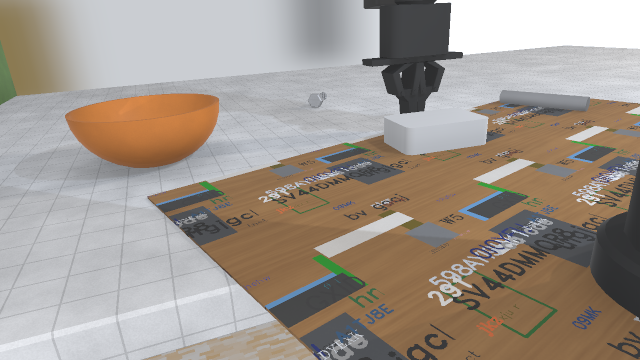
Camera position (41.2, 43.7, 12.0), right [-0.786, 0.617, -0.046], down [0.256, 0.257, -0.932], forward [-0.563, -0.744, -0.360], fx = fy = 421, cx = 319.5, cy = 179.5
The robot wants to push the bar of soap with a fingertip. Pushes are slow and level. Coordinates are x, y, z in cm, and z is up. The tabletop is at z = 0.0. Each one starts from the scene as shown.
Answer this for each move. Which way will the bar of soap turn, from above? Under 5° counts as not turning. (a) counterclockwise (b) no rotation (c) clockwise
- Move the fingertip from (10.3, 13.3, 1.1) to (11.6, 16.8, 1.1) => a
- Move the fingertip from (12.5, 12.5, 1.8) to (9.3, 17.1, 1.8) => b
